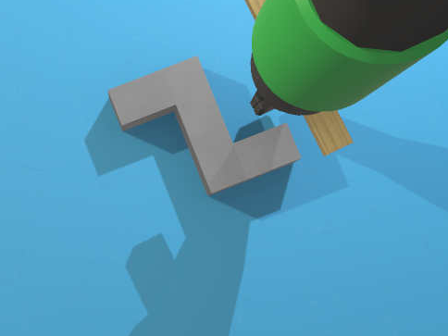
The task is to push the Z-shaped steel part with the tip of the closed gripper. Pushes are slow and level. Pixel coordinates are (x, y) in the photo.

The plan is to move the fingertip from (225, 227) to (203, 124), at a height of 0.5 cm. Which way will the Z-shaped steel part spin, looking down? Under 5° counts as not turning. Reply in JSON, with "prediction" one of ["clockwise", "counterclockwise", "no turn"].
{"prediction": "no turn"}
